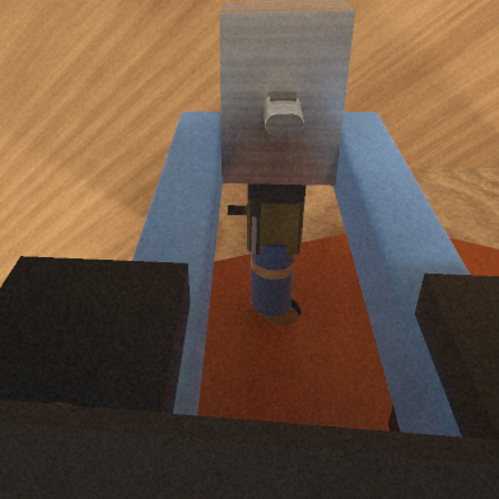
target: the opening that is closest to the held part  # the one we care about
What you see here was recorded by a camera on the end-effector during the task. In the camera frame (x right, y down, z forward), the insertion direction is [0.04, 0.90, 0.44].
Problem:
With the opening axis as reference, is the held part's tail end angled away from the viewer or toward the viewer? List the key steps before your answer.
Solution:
If it were straight, the held part would be seen about 47° from end-on
It's seen about 45° from end-on
Its tail end leans 47 - 45 = 2° toward the viewer, so its leading end points away from the viewer
So: toward

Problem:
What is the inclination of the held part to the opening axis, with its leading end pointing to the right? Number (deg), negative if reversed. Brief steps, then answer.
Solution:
Leading end at (270, 302)
50 mm back along its center line: (278, 129)
If it were straight, that would be at (278, 126)
The difference has a component of 0.5 px to the right
At about 4.72 px/mm, that's 0.5 / 4.72 = 0.1 mm
Its tail end leans asin(0.1 / 50) = 0° that way
So: 0

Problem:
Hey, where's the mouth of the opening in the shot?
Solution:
(279, 309)

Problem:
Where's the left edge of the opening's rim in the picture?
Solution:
(257, 307)

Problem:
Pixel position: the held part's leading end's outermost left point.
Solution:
(251, 300)

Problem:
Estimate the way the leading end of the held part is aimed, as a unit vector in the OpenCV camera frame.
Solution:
[0.04, 0.88, 0.47]

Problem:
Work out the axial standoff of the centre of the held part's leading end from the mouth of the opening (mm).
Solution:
2.9

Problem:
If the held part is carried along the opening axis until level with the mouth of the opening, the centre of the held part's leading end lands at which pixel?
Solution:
(270, 310)

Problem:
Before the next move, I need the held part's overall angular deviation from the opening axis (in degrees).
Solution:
2
